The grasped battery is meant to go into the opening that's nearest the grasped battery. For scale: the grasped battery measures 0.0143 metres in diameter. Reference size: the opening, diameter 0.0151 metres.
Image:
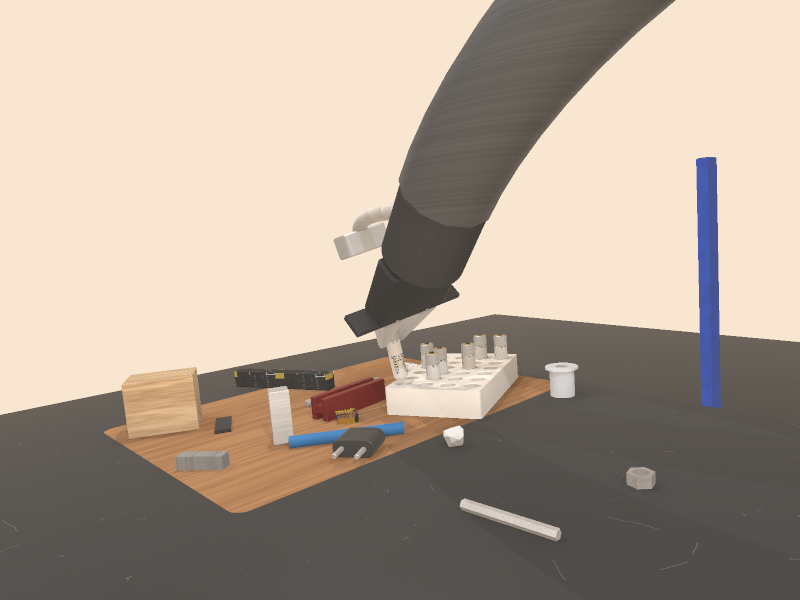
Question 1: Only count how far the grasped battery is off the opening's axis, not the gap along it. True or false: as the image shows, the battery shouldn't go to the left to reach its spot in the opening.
True
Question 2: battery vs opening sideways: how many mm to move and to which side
1.9 mm, right
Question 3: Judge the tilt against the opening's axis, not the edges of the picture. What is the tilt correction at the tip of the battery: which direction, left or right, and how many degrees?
Left, 8°
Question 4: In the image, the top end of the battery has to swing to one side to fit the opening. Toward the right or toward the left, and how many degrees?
Toward the right, 8°
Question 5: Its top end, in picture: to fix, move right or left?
right
